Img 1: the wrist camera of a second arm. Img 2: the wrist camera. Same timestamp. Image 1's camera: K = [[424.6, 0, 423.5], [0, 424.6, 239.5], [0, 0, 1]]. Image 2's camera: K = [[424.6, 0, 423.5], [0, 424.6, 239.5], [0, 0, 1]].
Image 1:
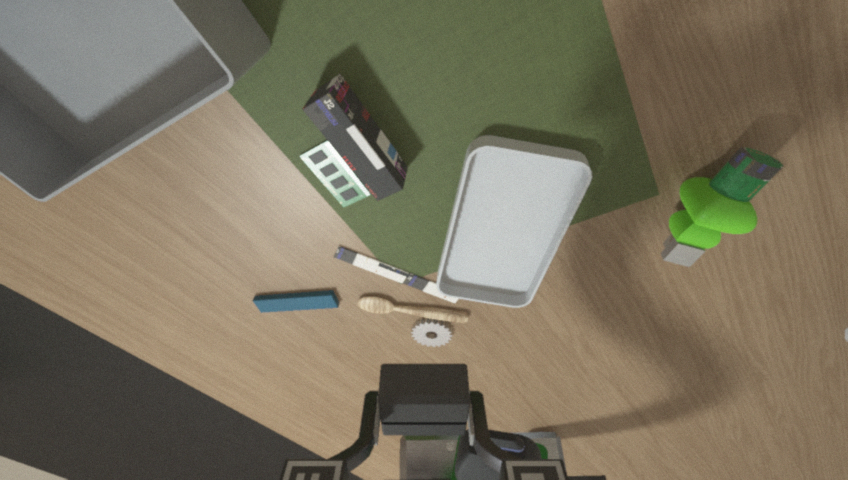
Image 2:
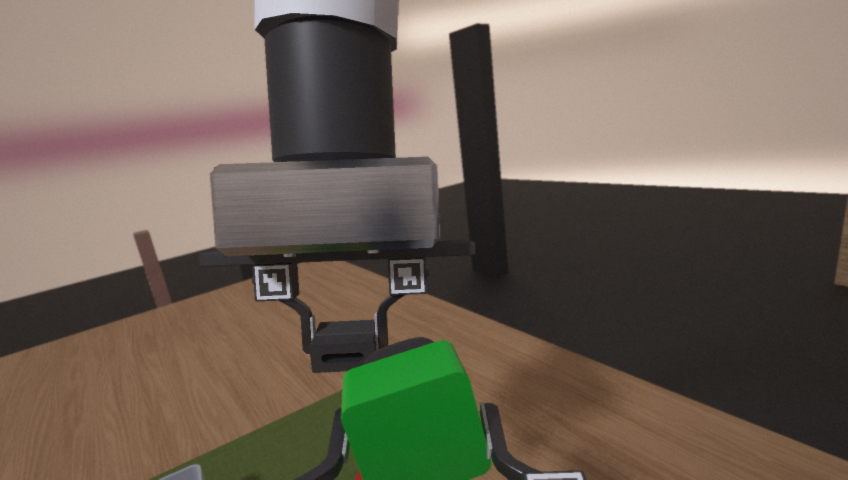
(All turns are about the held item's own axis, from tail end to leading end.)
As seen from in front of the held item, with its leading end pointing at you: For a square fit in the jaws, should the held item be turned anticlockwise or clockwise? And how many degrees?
14° anticlockwise
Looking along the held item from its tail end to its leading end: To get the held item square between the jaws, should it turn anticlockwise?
no
